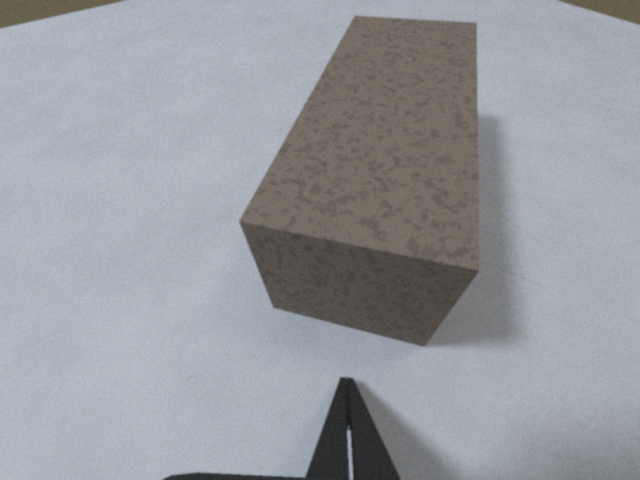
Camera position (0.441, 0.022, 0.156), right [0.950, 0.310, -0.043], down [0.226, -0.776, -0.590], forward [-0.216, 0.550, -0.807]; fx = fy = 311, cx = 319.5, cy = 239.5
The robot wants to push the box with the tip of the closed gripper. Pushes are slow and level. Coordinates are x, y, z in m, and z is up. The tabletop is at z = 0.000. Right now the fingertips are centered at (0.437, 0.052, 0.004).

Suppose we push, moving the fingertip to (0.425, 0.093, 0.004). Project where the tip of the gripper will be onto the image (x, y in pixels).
(345, 298)

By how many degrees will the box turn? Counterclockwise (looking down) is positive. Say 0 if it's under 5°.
0
